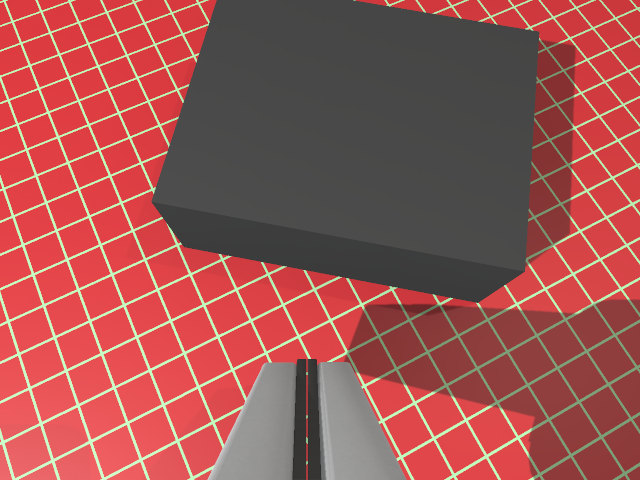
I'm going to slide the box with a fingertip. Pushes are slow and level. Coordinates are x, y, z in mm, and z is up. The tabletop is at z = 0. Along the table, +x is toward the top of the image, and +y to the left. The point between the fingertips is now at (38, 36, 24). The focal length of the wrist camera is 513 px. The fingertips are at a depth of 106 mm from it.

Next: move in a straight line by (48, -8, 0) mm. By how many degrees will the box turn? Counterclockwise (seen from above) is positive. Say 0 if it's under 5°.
0
